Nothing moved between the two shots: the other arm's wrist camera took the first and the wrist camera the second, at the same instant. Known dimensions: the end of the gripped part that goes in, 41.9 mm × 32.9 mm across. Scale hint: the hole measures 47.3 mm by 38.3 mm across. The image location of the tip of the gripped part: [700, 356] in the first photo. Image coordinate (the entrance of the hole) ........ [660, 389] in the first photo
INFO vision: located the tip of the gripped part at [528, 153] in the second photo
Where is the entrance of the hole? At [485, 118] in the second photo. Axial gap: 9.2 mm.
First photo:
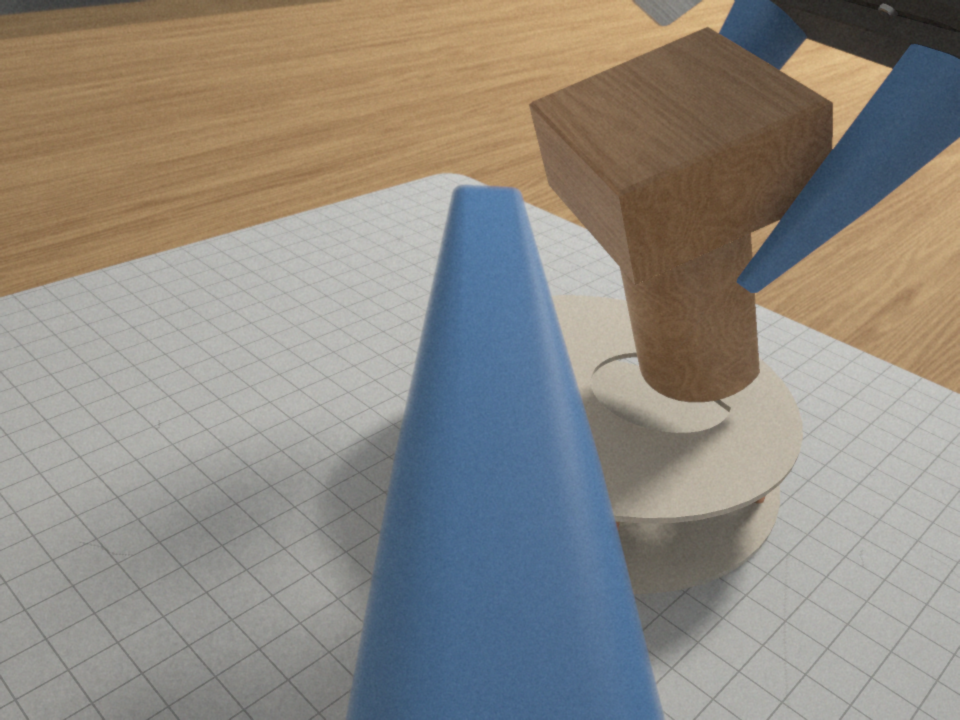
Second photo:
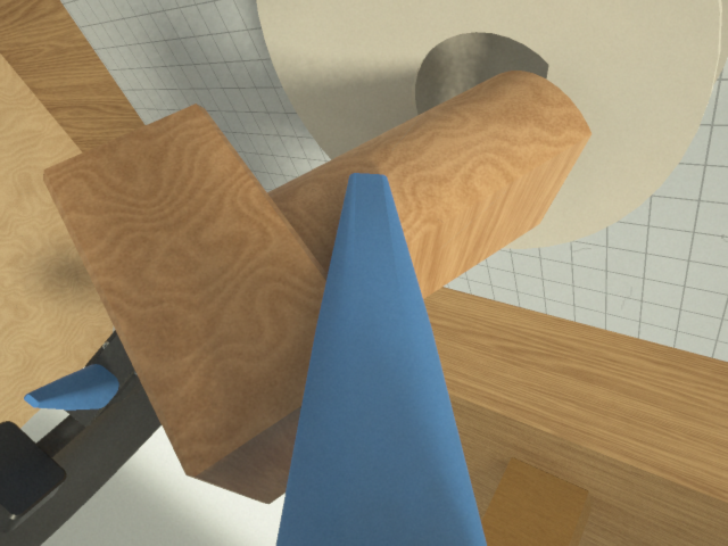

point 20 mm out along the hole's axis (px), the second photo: [452, 161]
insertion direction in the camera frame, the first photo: [-0.08, 0.84, 0.54]
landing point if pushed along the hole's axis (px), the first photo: [695, 378]
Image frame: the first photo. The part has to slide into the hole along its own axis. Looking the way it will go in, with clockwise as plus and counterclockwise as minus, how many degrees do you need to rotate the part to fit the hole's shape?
-13°
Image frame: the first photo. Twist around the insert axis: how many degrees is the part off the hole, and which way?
13°, clockwise
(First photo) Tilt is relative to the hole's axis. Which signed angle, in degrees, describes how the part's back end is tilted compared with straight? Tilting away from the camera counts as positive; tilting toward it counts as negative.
-17°
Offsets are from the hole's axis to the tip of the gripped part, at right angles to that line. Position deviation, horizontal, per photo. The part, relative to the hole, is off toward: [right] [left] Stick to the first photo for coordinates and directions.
Right
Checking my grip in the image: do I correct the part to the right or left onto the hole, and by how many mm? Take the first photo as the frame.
Left, 10.4 mm
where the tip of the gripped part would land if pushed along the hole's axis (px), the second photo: [542, 133]
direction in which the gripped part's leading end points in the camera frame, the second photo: [0.82, -0.50, 0.28]
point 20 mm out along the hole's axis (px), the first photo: [671, 339]
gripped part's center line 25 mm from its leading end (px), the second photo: [452, 198]
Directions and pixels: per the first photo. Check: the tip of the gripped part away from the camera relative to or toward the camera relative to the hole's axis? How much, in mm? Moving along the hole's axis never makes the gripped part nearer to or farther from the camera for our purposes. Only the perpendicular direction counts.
12.0 mm away
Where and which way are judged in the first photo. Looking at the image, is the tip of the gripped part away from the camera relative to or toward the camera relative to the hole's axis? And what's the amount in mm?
12.0 mm away
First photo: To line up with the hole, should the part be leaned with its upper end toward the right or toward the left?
Its upper end should be leaned toward the right.
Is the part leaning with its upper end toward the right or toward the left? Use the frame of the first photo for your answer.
Its upper end is leaning toward the left.
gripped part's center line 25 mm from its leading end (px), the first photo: [693, 302]
